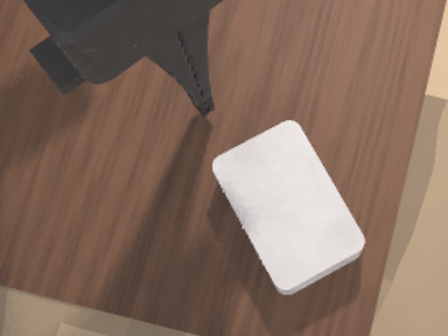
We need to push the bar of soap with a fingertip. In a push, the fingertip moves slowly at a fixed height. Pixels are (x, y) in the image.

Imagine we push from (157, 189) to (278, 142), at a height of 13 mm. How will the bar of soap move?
It slides, and turns clockwise by about 35° (seen from above).
